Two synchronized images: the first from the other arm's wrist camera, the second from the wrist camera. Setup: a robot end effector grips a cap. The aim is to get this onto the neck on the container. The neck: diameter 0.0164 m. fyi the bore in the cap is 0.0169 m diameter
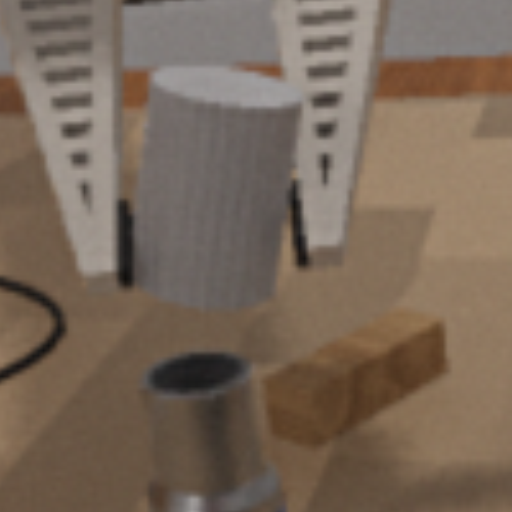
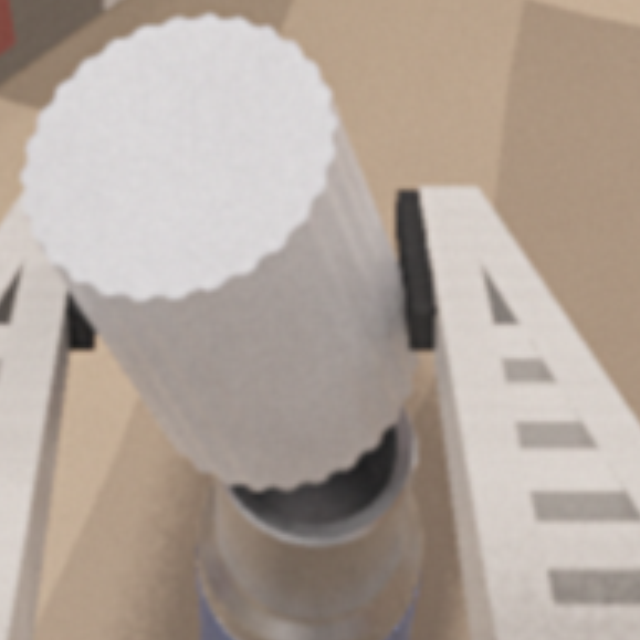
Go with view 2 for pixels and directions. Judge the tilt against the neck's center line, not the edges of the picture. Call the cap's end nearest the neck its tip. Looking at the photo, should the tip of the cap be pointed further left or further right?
It should be pointed further left.

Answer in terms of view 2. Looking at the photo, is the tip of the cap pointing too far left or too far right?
It's pointing too far right.

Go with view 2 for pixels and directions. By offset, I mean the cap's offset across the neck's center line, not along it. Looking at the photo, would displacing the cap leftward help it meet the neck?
No

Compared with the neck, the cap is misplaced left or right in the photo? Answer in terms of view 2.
Left
